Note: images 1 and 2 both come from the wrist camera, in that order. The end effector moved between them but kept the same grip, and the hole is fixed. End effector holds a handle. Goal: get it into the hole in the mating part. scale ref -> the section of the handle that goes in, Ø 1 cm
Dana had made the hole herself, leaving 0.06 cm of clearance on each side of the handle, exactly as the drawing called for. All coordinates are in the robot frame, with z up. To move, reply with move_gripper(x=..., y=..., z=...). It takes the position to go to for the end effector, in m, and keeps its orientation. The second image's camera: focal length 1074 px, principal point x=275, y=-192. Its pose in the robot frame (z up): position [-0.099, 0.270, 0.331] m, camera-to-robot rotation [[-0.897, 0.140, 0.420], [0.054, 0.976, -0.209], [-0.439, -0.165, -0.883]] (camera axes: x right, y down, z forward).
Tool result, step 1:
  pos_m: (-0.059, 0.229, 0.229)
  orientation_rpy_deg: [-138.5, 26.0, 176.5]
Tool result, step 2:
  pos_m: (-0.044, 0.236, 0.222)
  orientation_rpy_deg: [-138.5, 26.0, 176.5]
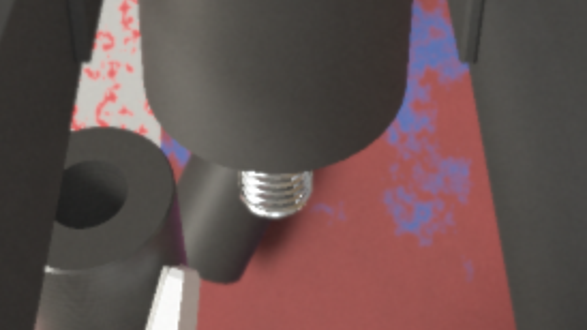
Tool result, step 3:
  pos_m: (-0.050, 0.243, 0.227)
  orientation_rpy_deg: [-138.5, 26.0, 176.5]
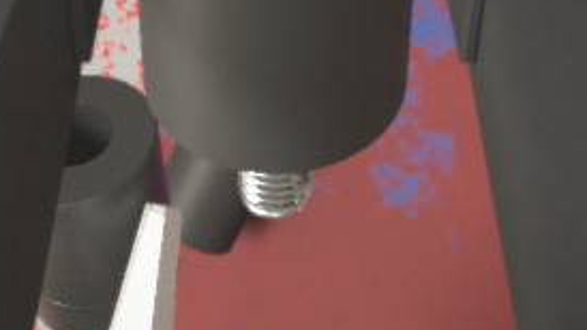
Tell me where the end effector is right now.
(-0.050, 0.243, 0.227)
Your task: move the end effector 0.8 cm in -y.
move_gripper(x=-0.050, y=0.235, z=0.227)
